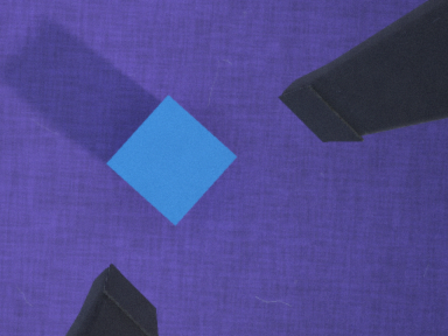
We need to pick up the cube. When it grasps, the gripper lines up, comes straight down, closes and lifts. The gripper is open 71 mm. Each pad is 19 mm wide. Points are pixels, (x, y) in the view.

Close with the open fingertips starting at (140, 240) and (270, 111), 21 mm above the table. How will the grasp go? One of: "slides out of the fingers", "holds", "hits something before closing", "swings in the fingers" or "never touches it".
holds
